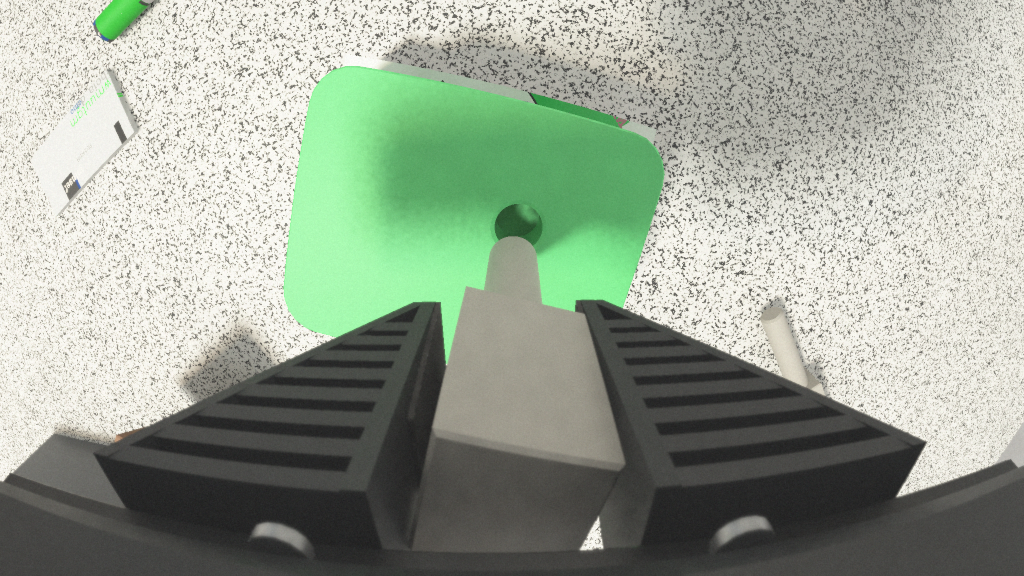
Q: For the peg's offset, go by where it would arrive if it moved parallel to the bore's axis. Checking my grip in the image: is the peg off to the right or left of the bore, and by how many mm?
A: Left, 2 mm
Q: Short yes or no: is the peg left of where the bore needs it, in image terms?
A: Yes
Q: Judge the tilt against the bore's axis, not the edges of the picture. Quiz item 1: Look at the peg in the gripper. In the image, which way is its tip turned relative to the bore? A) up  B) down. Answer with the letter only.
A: A
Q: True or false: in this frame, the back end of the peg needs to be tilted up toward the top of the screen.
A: True
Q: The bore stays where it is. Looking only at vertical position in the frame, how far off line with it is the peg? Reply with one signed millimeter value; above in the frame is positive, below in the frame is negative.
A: -5 mm
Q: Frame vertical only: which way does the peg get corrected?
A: Toward the top
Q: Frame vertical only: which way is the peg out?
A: Toward the bottom
